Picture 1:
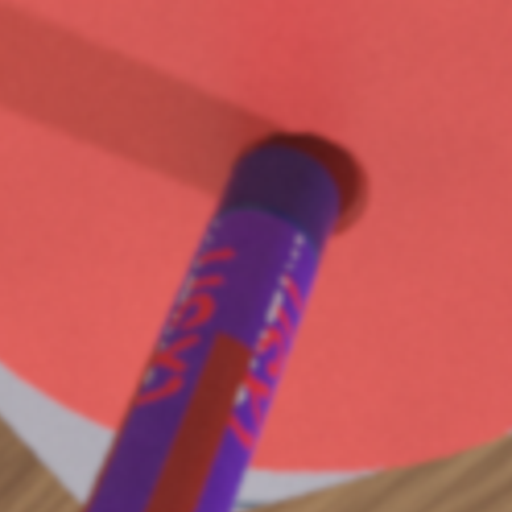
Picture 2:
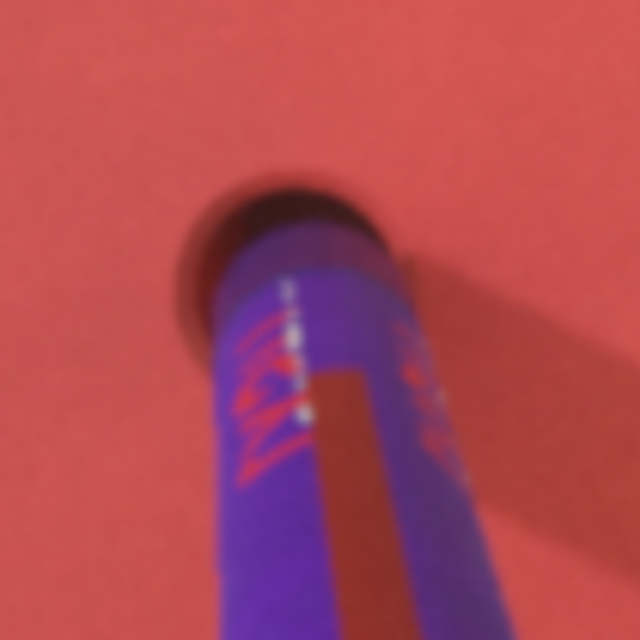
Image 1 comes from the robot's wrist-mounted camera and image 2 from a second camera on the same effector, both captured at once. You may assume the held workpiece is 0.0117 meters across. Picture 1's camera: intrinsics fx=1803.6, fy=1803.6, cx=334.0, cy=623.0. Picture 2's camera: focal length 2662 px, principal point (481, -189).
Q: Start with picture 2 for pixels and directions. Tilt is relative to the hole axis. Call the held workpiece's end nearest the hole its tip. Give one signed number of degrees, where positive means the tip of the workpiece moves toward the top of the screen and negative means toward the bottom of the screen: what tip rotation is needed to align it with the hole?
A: -6

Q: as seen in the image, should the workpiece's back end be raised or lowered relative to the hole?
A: it should be raised.

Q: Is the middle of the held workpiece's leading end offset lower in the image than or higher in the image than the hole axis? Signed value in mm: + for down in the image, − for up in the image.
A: 1.2

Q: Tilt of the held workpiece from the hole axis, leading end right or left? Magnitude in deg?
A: 7° left

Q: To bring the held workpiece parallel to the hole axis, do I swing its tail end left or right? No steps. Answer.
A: left
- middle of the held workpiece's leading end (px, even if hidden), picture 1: (285, 192)
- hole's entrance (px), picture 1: (299, 187)
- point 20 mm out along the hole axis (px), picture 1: (279, 322)
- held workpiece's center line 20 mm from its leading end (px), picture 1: (238, 309)
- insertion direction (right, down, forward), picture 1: [0.08, -0.79, 0.60]
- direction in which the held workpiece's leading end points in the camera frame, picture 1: [0.20, -0.71, 0.67]
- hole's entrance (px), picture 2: (295, 291)
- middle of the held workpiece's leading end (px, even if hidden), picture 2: (312, 317)
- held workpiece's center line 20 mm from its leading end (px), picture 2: (329, 420)
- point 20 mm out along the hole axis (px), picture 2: (264, 348)
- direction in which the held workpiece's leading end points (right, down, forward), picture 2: [-0.11, -0.07, 0.99]
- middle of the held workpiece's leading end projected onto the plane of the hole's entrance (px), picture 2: (315, 311)
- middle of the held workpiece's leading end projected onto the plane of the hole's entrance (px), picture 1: (287, 178)

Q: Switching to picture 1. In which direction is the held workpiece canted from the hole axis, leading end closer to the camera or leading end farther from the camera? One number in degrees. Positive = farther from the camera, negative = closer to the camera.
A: 5

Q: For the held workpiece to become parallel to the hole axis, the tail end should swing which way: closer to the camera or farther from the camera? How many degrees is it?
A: 5° farther

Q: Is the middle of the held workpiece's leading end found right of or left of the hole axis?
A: left
